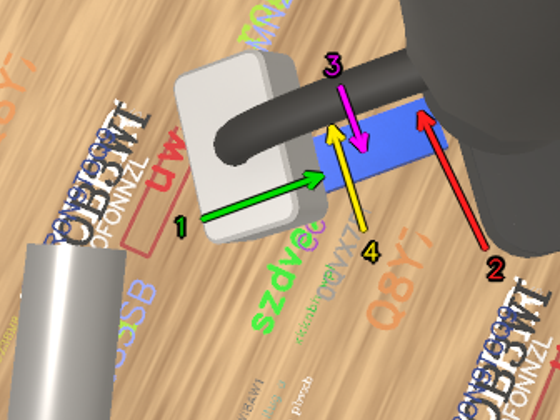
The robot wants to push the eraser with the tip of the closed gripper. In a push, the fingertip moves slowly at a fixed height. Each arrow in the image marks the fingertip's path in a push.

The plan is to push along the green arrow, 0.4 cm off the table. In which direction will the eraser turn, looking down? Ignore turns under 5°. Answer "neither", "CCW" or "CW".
neither
